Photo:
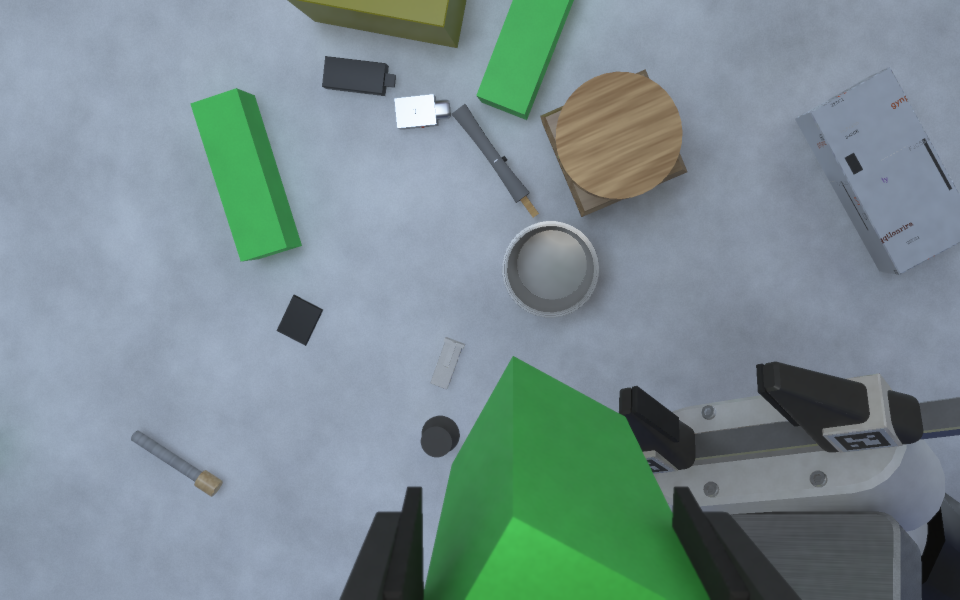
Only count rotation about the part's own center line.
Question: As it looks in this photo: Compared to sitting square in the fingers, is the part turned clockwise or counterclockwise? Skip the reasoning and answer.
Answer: clockwise
